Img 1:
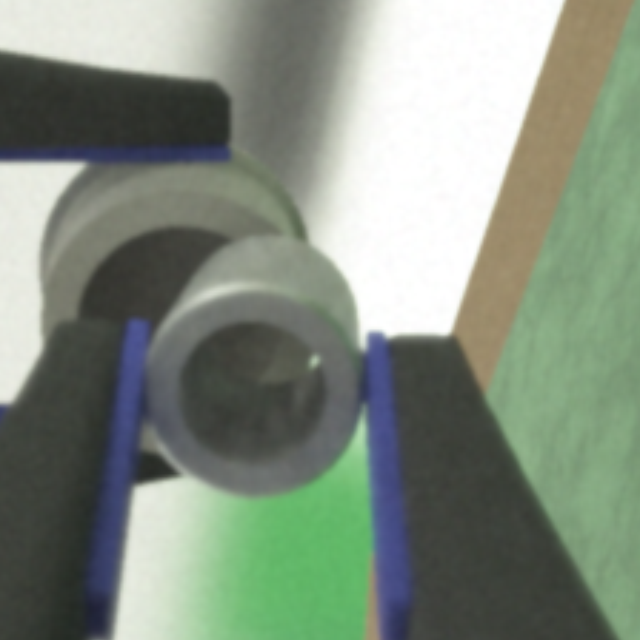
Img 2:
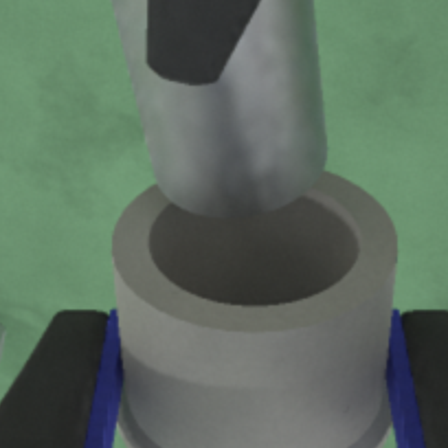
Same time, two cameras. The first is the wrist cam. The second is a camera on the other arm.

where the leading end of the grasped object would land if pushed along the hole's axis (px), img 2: (240, 187)
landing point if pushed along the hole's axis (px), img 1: (267, 313)
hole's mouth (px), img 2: (254, 237)
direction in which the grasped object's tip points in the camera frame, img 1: [0.02, -0.24, 0.97]
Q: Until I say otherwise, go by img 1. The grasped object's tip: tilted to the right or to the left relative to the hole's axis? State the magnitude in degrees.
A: right, 6 deg
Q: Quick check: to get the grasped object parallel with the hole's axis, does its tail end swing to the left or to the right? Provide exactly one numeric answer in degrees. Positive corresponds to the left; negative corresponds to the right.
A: -6
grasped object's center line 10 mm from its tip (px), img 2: (226, 78)
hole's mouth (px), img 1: (180, 326)
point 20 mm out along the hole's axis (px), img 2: (254, 56)
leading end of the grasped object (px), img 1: (270, 324)
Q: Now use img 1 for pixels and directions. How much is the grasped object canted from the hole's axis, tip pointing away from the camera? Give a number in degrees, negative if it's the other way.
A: 8
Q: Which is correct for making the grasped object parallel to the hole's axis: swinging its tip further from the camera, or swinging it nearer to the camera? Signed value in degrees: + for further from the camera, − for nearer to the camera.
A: -8
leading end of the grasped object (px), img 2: (240, 157)
